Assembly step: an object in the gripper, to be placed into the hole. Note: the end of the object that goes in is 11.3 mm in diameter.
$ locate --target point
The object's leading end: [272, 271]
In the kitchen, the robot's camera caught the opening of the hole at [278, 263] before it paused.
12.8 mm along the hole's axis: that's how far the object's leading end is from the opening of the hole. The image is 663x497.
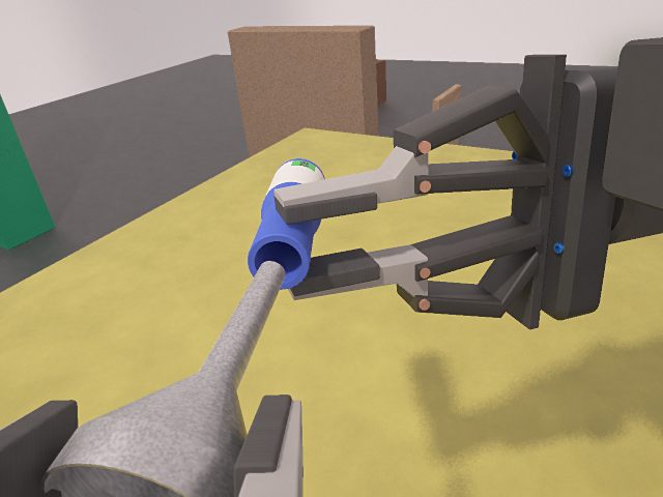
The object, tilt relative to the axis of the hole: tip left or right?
right

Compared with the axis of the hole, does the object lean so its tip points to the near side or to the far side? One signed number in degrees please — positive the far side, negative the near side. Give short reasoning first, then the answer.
If it were straight, the object would be seen about 28° from end-on
It's seen about 43° from end-on
Its back end leans 43 - 28 = 15° to the far side, so its tip points to the near side
So: -15

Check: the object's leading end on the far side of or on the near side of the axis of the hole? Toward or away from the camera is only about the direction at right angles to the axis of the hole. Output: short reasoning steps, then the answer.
Tip at [272, 271], hole at [278, 263]
Gap along the axis ≈ 12.8 mm
Pushed straight in, it lands at [277, 255]
Its miss has a component of 7.0 px to the near side
Scale that way ≈ 2.48 px/mm
Offset = 7.0 / 2.48 = 2.8 mm
So: near side

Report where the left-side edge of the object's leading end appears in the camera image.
[260, 267]

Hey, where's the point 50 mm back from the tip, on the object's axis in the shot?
[212, 390]

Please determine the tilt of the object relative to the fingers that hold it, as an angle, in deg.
37 degrees

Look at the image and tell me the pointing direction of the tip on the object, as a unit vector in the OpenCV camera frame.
[0.22, -0.58, 0.79]

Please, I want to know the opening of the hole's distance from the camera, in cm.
18.3 cm

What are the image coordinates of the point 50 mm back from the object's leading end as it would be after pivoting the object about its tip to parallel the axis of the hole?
[246, 365]
